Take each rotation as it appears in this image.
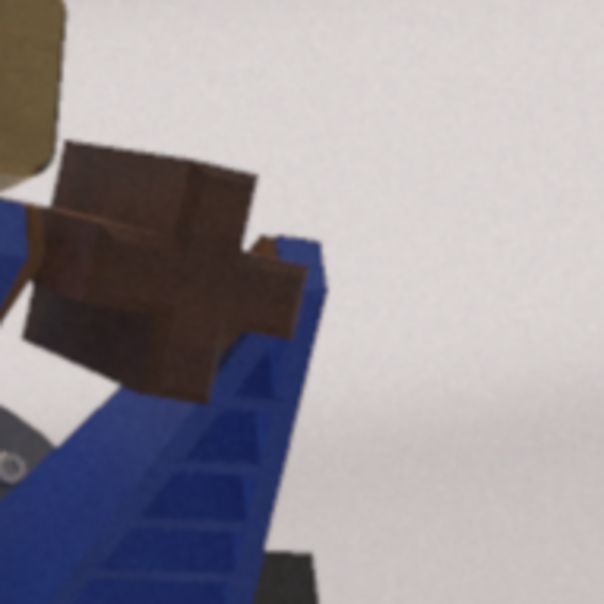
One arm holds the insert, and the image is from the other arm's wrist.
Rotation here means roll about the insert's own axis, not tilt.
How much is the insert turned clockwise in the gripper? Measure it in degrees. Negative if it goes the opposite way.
5

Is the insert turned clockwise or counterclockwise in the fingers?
Clockwise
